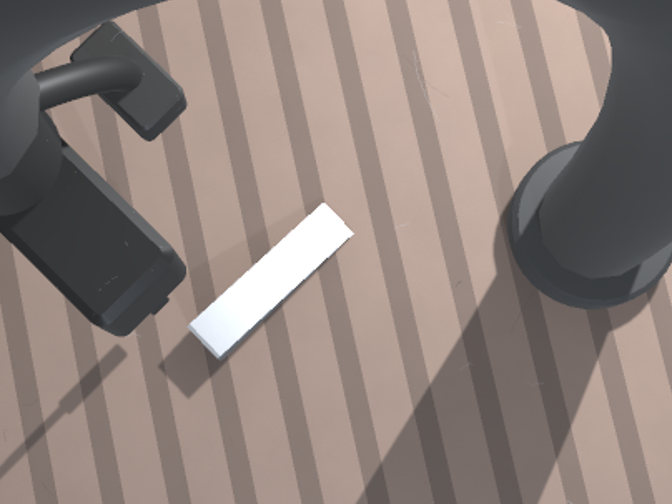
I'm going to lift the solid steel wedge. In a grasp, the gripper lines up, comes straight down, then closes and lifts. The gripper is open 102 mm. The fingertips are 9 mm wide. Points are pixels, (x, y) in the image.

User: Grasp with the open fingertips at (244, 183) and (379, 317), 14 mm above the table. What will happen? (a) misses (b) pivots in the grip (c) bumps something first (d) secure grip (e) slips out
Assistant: a
